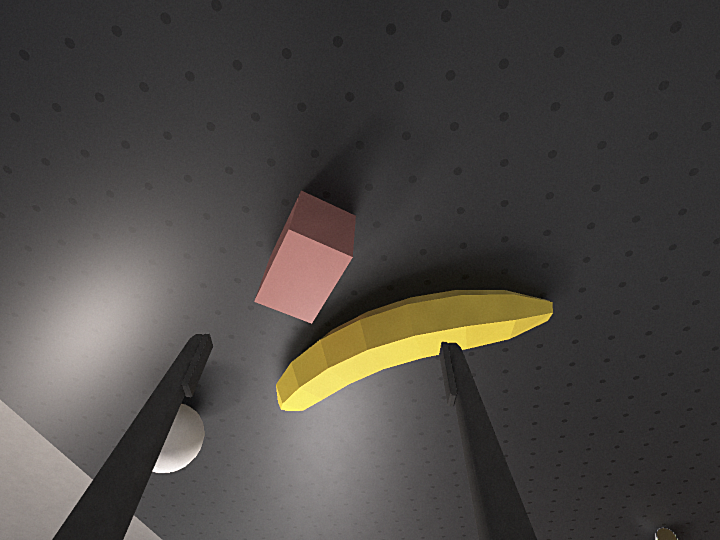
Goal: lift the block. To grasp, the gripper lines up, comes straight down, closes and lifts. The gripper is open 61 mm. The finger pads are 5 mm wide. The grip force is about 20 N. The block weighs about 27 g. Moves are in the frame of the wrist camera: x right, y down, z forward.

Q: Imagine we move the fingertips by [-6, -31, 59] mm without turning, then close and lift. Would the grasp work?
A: Yes
